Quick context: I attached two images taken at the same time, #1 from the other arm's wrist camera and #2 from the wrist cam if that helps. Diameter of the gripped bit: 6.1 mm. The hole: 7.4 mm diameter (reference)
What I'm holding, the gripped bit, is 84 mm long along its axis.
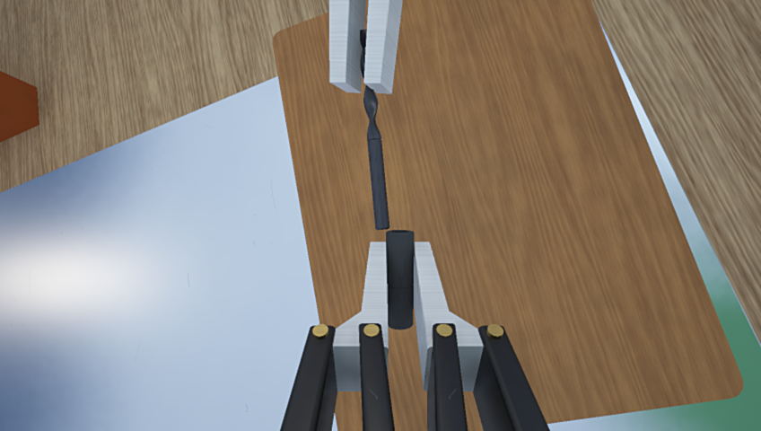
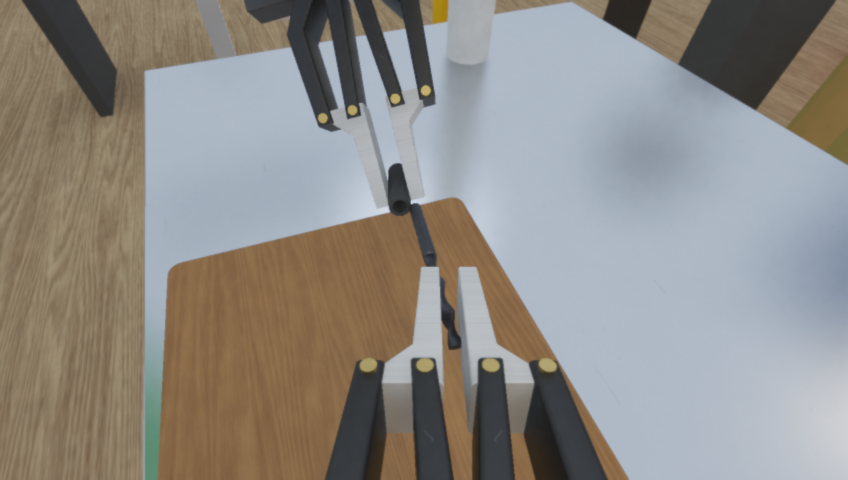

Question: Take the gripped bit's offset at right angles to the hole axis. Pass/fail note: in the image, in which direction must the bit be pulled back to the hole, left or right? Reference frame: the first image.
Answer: Right
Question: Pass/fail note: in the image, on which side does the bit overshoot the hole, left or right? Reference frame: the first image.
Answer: Left
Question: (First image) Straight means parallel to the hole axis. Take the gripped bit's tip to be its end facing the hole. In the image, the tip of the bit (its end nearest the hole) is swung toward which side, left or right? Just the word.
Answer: right
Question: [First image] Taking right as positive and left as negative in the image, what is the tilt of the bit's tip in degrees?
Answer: 6°
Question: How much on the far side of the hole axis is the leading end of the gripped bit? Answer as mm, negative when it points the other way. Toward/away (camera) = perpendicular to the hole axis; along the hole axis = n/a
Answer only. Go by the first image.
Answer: 2
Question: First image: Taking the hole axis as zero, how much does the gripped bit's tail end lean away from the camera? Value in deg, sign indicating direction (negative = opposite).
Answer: 6
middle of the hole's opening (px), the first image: (400, 231)
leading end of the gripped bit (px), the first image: (382, 229)
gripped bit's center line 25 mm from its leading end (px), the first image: (377, 169)
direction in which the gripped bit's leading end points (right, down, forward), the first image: [0.09, 1.00, -0.02]
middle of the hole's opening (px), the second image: (399, 206)
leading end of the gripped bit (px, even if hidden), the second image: (414, 207)
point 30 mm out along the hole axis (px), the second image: (401, 241)
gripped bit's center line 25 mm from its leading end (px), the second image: (424, 238)
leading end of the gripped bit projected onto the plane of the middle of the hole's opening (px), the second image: (414, 206)
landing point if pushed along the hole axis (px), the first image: (382, 230)
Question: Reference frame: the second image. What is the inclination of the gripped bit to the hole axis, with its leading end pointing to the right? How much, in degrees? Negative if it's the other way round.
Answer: -6
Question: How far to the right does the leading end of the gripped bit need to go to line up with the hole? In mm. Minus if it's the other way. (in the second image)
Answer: -7
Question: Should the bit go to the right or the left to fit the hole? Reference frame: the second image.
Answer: It should go to the left.
